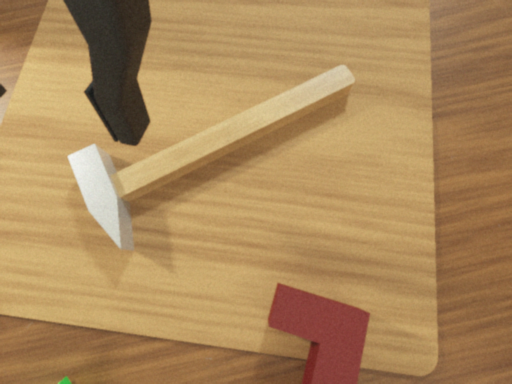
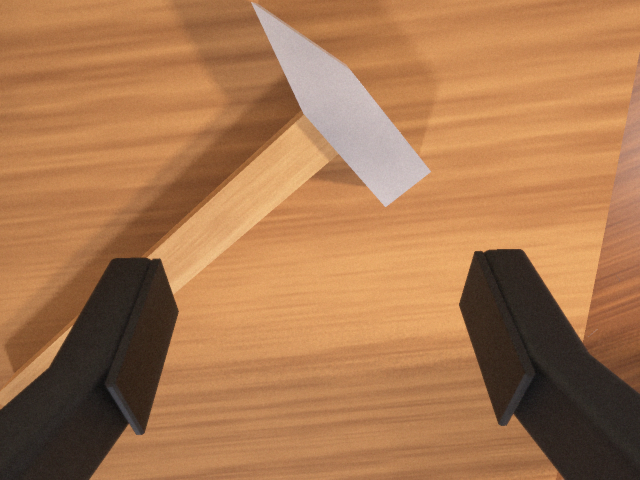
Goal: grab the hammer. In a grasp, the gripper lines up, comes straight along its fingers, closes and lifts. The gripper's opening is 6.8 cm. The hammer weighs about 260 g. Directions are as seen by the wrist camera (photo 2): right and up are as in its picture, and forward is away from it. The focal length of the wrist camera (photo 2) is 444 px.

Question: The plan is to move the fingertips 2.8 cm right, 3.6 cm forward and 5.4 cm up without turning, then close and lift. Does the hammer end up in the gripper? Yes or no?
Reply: No

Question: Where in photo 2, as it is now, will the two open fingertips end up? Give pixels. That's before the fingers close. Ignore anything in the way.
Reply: [301, 100] and [518, 95]

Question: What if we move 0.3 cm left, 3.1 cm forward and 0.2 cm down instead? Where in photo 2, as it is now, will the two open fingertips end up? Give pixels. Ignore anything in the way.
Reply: [194, 280] and [421, 274]

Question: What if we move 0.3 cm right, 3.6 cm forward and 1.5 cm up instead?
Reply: [218, 224] and [436, 219]
